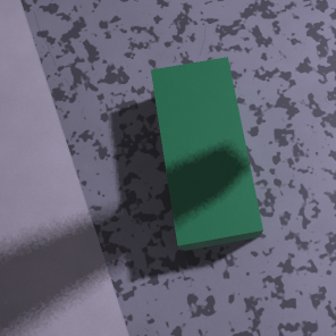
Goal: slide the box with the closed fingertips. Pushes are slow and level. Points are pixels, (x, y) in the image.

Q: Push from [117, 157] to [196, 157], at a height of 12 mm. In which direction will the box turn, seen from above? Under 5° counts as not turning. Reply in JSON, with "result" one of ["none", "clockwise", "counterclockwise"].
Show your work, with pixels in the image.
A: In the image, it goes mostly right.
The center of mass is at [206, 155].
The push's line passes through the center of mass.
Pushing right, through the center of mass, slides it with almost no turn.
Answer: {"result": "none"}
